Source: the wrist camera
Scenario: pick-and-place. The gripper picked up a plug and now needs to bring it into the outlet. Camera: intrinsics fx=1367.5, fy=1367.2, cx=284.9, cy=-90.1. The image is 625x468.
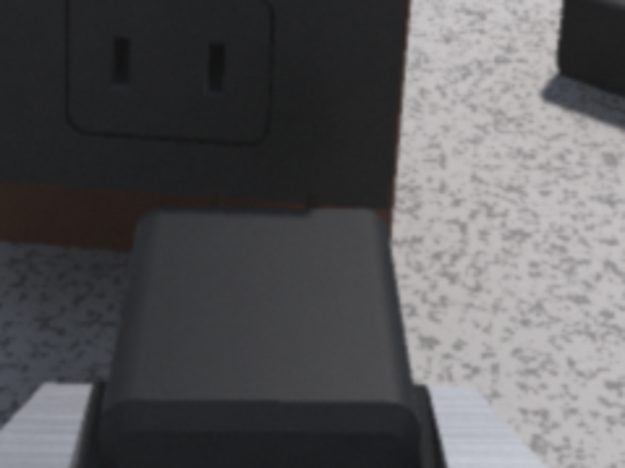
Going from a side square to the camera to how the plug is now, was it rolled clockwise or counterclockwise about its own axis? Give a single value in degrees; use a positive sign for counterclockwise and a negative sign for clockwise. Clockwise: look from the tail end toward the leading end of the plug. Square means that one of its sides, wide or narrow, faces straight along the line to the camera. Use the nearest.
0
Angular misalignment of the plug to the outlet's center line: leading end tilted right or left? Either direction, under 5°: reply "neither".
neither
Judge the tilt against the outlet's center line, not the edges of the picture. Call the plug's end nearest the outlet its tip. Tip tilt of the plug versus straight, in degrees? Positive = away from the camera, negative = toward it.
+3°
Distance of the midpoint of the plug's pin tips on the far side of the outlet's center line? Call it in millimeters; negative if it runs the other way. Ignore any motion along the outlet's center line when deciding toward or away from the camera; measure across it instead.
+14
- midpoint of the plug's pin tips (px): [263, 212]
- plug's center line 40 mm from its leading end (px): [260, 403]
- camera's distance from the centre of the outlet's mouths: 18.3 cm
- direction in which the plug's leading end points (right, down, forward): [-0.01, -0.28, 0.96]
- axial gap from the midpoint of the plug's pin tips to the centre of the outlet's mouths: 7 mm
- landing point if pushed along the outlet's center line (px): [266, 185]
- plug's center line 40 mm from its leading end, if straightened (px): [234, 414]
